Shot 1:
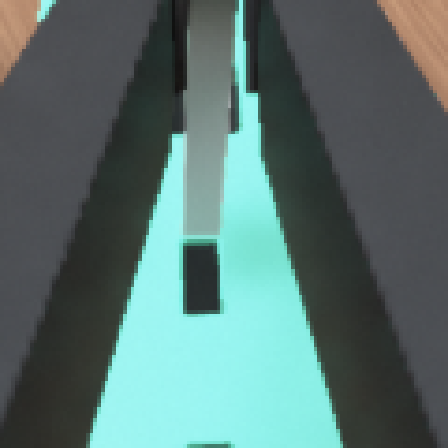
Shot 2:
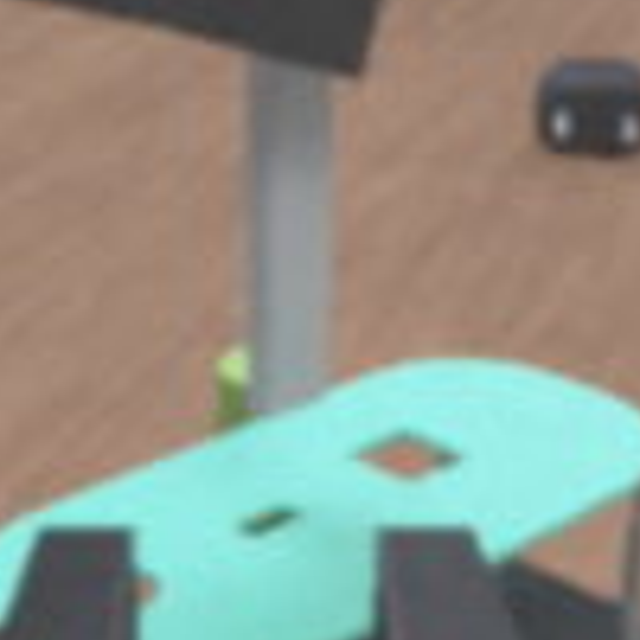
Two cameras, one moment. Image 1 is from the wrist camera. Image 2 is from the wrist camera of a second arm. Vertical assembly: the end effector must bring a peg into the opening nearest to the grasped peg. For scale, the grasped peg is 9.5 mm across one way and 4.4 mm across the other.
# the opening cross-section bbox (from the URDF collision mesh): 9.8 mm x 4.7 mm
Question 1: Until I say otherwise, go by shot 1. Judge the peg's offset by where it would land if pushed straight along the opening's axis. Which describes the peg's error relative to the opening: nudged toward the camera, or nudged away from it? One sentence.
It's nudged away from the camera.
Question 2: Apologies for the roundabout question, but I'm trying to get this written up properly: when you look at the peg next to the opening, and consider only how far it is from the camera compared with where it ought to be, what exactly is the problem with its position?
It's too far from the camera
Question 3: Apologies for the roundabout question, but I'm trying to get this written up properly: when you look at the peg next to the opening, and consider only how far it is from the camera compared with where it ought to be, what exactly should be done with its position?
Move it closer to the camera
